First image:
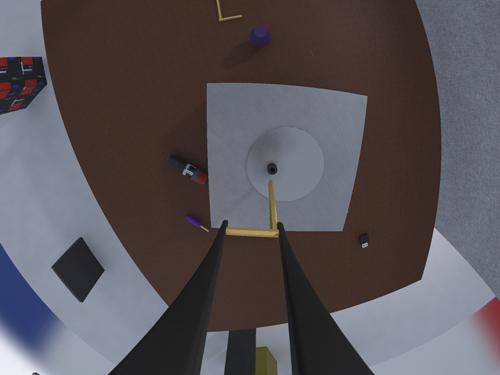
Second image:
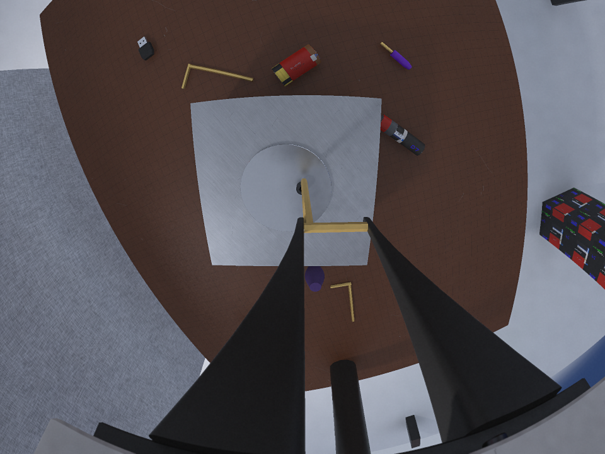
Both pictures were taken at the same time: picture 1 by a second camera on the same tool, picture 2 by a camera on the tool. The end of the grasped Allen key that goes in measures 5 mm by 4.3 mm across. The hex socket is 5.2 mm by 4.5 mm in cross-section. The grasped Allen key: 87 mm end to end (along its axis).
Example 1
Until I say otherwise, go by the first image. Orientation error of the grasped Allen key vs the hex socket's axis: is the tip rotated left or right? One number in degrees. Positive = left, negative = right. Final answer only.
-1.4
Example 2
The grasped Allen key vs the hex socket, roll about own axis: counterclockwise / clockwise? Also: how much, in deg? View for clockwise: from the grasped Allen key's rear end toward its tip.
Can't tell exactly from this view: somewhere between 17.0° clockwise and 23.0° counterclockwise. A closer look or another angle would help.
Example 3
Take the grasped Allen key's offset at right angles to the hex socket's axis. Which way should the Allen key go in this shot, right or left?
It should go right.
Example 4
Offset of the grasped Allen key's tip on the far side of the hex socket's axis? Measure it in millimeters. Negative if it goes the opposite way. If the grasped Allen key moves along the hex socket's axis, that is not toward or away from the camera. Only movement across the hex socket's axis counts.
9.0
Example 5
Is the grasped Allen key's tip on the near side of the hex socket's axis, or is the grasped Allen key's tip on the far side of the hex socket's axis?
far side
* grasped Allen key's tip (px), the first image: (270, 182)
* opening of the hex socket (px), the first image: (272, 170)
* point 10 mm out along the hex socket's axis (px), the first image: (273, 173)
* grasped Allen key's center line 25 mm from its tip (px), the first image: (271, 193)
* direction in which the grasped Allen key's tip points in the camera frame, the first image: [0.06, -0.39, 0.92]
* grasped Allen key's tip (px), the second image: (303, 180)
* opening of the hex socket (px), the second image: (302, 189)
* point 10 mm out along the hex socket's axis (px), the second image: (302, 193)
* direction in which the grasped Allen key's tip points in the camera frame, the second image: [-0.02, -0.44, 0.90]
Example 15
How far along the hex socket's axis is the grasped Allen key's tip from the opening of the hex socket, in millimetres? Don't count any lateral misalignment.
Unclear at this size: probably 1 to 23 mm. A closer look would settle it.
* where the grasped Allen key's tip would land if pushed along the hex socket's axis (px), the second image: (303, 178)
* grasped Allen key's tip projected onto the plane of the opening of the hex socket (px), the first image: (270, 179)
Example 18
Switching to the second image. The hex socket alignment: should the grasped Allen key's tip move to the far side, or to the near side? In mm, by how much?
9.5 mm to the far side
